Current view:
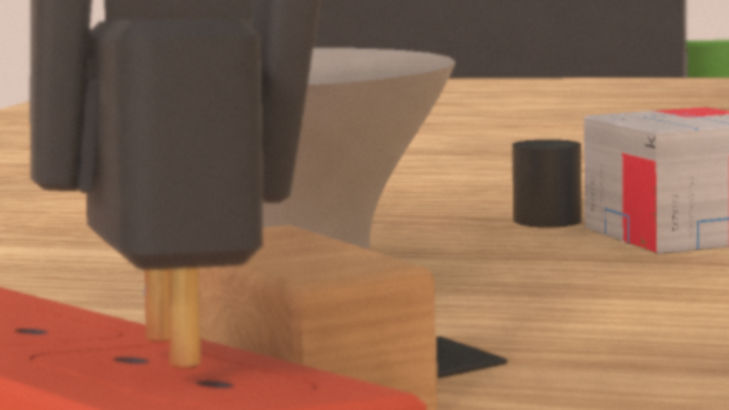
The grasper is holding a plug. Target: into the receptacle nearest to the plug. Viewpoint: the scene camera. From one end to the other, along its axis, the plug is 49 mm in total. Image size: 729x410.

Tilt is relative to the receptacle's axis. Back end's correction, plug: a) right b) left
a
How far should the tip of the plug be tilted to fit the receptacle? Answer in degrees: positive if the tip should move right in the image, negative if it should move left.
-5°
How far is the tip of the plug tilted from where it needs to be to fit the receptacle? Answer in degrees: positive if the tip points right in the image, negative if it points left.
+5°
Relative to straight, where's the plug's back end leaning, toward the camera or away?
It's leaning toward the camera.
